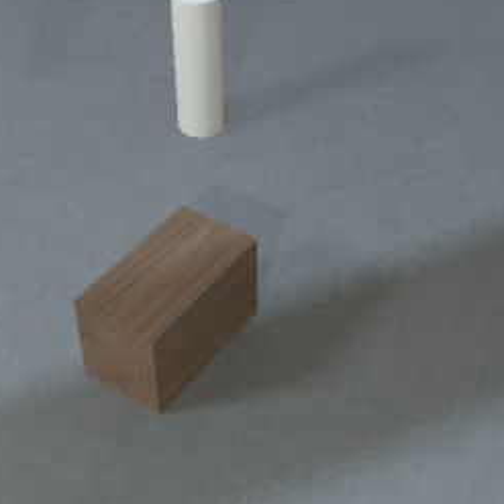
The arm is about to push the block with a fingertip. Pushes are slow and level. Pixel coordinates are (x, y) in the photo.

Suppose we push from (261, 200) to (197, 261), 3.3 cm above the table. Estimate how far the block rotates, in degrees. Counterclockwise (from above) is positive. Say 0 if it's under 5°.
0
